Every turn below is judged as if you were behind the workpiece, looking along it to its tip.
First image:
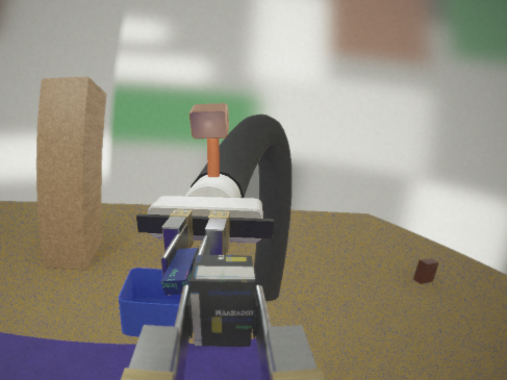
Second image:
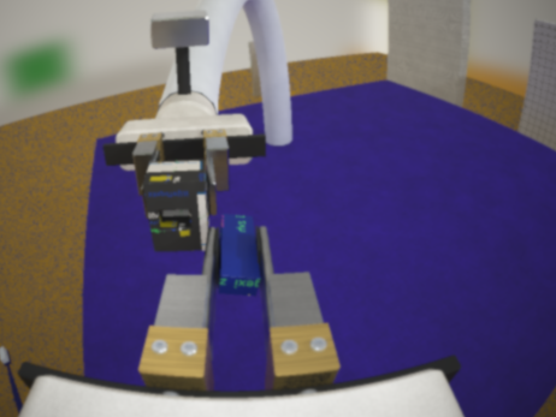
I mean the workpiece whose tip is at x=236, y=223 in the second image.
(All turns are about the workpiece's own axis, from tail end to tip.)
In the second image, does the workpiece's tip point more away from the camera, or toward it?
Away

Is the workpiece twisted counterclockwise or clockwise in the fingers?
Clockwise

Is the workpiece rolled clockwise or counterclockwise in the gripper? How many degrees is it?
Clockwise, 8 degrees
